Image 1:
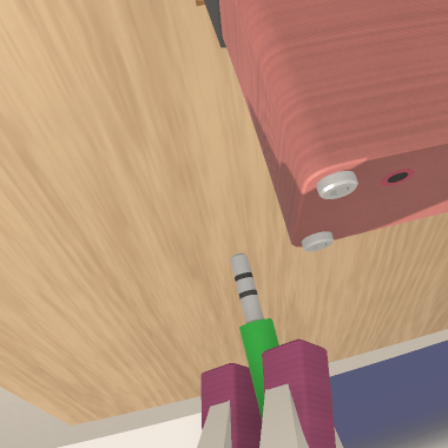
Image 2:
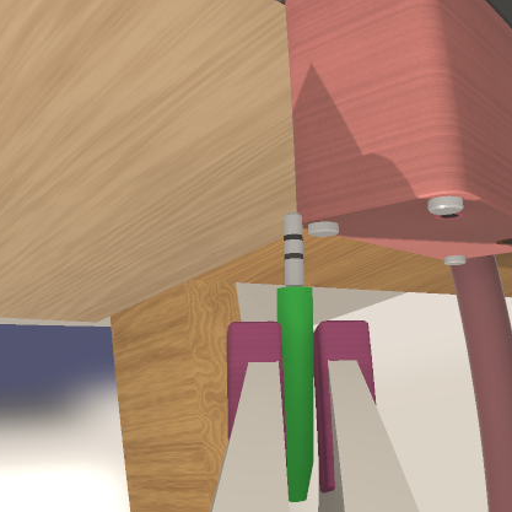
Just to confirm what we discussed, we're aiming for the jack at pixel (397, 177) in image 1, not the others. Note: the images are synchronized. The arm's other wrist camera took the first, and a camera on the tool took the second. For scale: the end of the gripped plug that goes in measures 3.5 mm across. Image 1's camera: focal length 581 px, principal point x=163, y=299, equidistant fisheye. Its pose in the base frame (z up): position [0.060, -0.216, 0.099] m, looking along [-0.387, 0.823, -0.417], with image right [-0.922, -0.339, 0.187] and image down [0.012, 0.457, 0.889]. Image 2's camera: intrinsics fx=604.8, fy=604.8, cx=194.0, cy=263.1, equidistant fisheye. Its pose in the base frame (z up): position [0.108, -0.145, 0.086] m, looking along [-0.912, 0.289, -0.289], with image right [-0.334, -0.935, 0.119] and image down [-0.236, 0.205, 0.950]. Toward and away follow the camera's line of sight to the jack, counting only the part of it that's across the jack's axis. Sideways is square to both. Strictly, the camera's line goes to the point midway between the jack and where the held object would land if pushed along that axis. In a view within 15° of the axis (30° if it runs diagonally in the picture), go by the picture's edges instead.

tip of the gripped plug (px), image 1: x=237, y=255
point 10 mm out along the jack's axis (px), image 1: x=416, y=230
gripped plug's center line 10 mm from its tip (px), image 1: x=250, y=303
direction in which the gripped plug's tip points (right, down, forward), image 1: [-0.22, -0.95, 0.24]
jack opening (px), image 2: x=449, y=215
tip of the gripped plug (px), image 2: x=292, y=213
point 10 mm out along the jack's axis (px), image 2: x=453, y=263
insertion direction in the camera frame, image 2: [0.00, -0.99, 0.15]
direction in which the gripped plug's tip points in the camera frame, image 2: [0.00, -0.99, 0.15]
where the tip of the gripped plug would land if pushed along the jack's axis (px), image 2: x=292, y=206
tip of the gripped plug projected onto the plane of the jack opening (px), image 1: x=235, y=248
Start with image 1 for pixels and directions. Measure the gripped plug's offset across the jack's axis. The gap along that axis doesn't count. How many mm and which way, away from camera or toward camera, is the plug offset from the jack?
11 mm away from the camera.
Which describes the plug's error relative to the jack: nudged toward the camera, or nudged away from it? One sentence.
It's nudged away from the camera.
